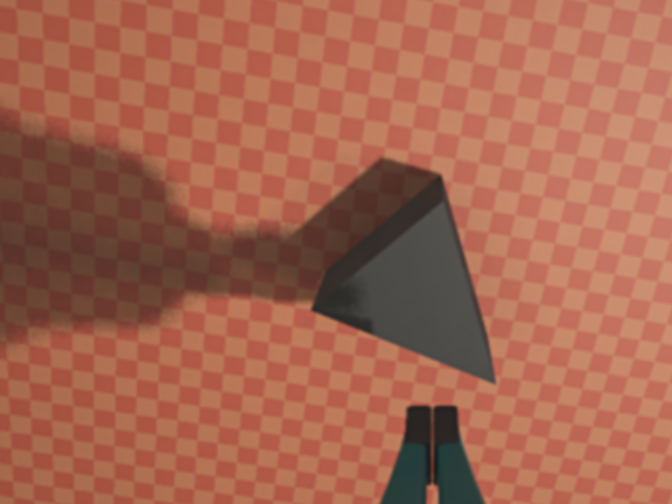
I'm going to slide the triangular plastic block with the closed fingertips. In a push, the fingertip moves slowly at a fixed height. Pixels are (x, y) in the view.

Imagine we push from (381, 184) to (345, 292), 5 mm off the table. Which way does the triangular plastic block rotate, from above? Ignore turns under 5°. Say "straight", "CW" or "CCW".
CCW
